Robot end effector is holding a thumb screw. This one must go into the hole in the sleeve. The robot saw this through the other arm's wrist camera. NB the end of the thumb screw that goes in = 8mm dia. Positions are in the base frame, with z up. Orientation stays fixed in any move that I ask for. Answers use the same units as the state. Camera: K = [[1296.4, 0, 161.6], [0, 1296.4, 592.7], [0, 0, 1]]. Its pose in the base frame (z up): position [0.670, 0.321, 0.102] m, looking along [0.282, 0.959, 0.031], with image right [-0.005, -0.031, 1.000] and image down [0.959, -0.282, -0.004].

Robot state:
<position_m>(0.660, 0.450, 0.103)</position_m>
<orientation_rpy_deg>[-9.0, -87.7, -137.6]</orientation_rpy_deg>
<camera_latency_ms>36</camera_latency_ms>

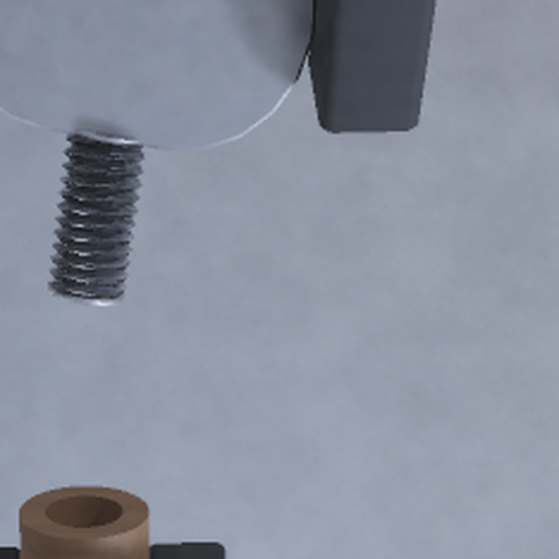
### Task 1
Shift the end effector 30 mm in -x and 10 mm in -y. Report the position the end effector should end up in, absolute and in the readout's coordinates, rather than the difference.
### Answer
(0.630, 0.440, 0.103)
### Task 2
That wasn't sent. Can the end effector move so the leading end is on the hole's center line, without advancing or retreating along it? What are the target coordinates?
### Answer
(0.661, 0.447, 0.102)
